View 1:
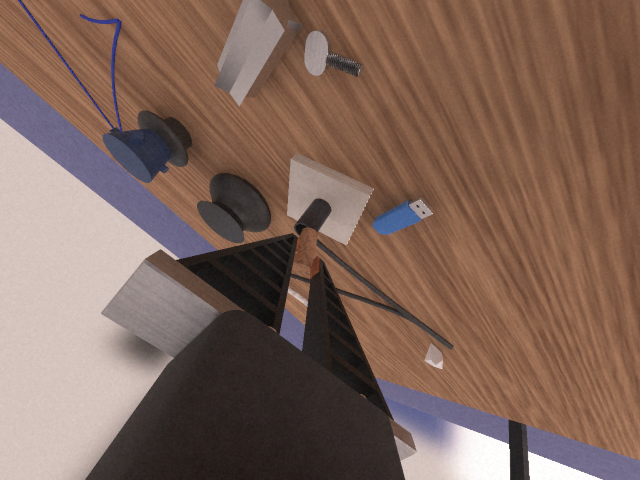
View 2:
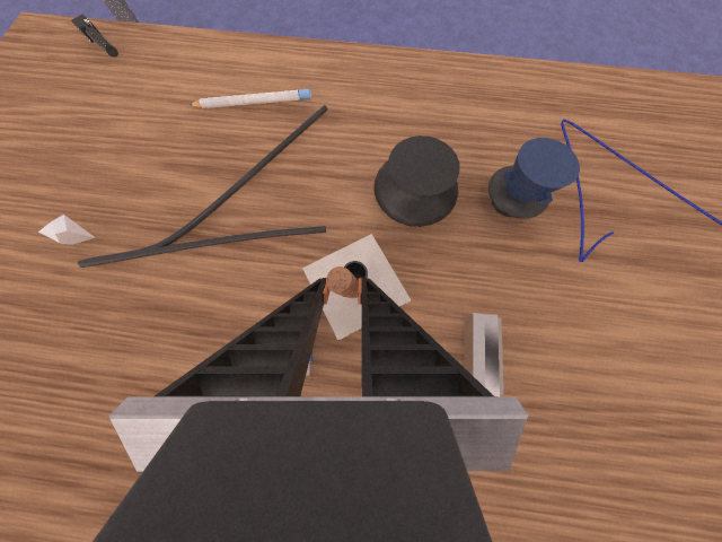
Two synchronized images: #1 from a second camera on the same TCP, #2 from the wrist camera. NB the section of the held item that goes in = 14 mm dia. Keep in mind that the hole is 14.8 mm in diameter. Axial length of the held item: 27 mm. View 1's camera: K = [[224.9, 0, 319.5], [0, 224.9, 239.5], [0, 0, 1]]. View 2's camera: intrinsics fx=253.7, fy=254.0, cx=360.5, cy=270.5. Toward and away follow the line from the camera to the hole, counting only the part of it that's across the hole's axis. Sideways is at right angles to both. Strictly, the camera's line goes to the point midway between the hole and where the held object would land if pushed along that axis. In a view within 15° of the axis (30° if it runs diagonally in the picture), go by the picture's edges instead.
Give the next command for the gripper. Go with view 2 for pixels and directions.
Swing the held item's rear end 17° to the right, pivoting on its leading end. Move the held item 13.3 mm toward the top of the picture. Then slide it straight in.
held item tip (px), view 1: (310, 231)
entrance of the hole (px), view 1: (304, 231)
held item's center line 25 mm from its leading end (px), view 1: (300, 264)
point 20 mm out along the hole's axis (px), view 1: (290, 250)
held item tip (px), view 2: (353, 290)
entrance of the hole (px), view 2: (354, 273)
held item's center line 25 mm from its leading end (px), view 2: (339, 280)
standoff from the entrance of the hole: 5.9 mm
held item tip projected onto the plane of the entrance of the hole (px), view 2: (354, 292)
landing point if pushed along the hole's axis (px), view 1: (314, 226)
